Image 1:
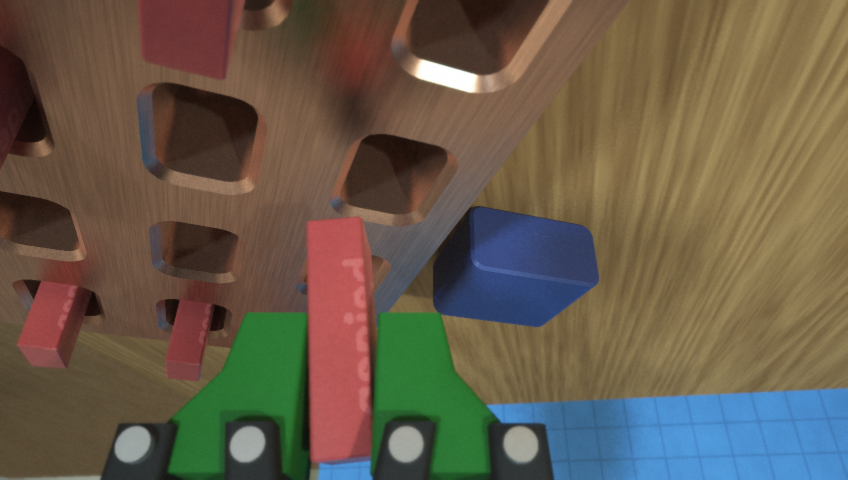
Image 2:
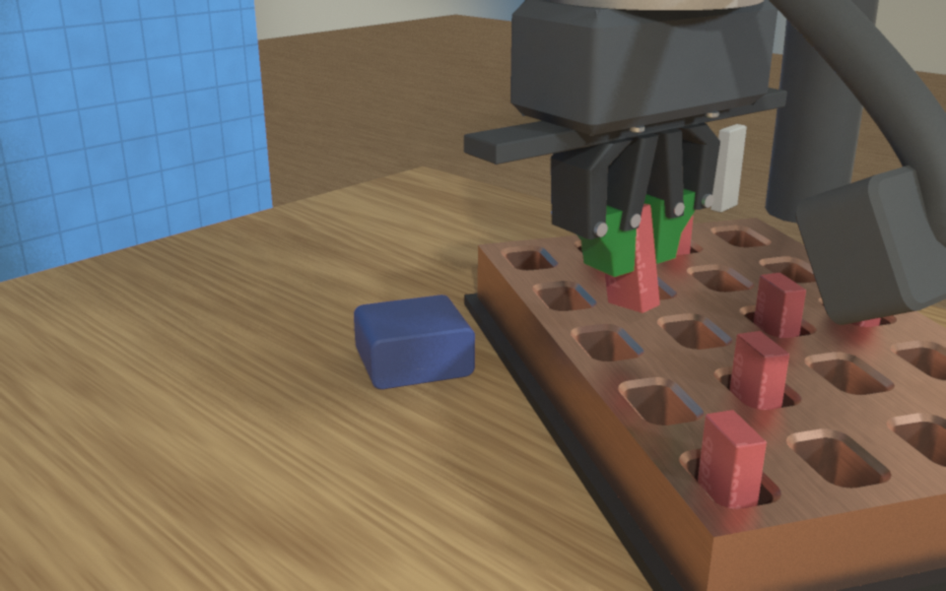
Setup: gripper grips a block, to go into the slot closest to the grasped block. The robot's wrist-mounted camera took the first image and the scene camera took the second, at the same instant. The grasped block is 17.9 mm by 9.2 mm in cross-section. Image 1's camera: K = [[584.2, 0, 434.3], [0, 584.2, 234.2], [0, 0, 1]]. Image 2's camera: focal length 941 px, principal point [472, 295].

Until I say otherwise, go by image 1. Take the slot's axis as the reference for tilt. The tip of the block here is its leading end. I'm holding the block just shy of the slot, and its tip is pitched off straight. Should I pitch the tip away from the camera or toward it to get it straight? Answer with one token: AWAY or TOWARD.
AWAY

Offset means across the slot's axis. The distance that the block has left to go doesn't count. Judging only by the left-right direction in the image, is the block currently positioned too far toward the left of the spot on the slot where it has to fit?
Yes

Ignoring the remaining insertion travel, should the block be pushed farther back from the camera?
Yes.

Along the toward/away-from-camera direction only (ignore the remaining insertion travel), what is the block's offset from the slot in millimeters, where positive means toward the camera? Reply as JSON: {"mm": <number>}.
{"mm": 3.2}

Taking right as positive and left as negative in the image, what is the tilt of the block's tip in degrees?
-7°

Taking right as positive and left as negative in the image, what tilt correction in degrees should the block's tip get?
7°

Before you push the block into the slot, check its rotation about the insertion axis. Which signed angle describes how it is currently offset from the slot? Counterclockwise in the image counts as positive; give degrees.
+20°

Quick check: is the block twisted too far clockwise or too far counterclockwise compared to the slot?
counterclockwise

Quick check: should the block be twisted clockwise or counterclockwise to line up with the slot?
clockwise
